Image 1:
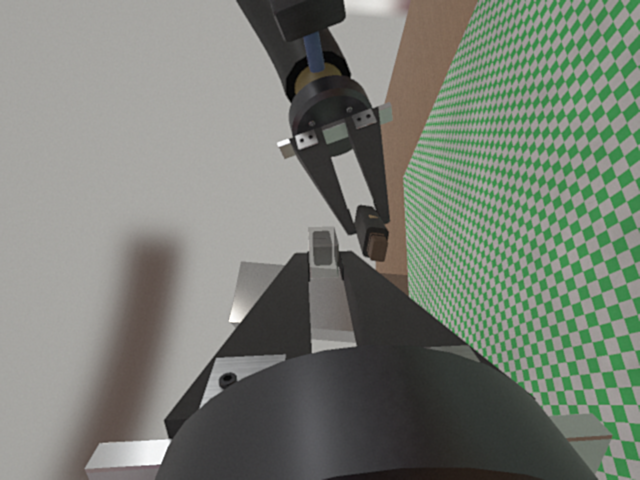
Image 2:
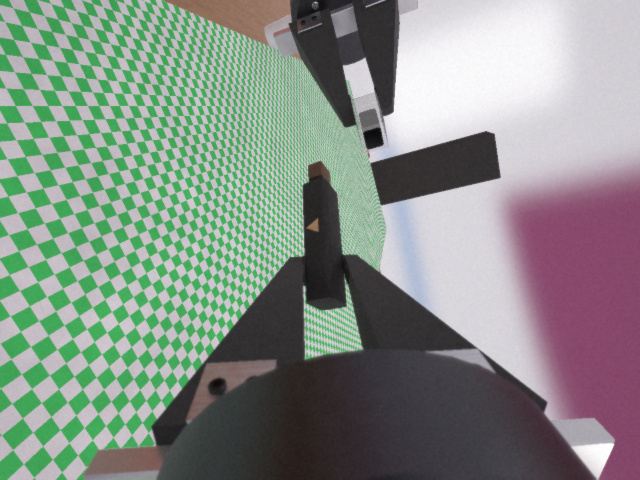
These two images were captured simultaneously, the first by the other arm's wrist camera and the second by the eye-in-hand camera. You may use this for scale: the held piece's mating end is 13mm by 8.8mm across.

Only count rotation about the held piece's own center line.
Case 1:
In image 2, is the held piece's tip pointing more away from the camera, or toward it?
Away
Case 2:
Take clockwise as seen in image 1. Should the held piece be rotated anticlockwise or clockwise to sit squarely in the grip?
Anticlockwise
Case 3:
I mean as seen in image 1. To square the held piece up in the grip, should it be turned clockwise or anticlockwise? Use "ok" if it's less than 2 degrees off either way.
Anticlockwise
